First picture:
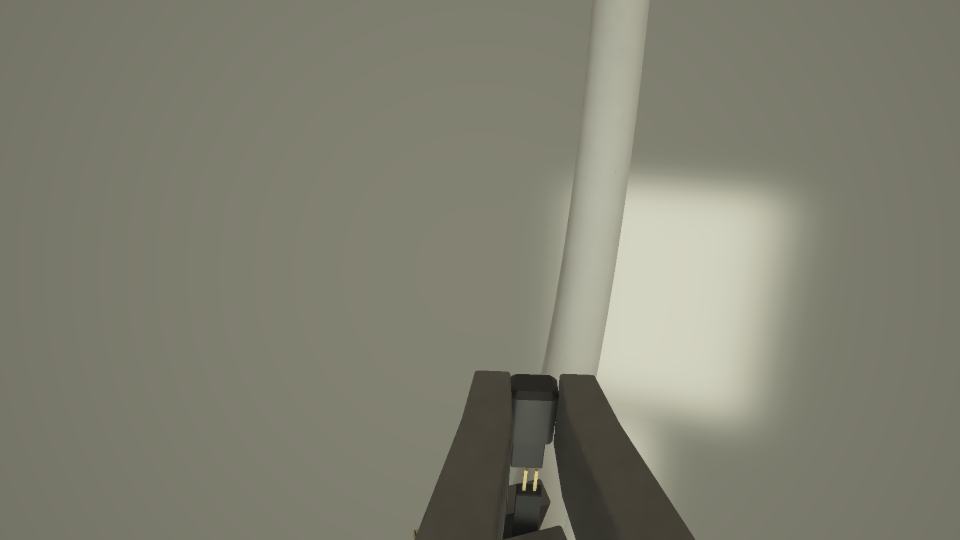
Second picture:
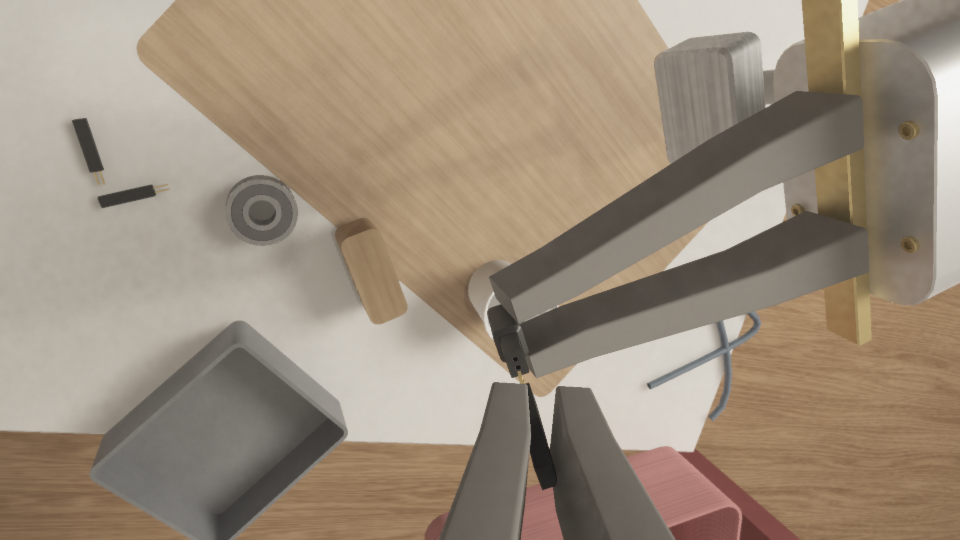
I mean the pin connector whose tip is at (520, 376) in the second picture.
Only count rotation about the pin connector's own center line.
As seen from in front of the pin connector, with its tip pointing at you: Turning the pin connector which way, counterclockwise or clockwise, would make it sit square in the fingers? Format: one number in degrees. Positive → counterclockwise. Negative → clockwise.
20.9
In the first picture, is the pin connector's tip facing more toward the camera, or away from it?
Toward
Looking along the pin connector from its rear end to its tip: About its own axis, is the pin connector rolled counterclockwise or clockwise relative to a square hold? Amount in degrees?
Counterclockwise, 20.9 degrees
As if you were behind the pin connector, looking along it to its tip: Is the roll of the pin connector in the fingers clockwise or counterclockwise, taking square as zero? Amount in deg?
Counterclockwise, 20.9 degrees
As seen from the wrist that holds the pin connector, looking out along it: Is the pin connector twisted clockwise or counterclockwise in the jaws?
Counterclockwise
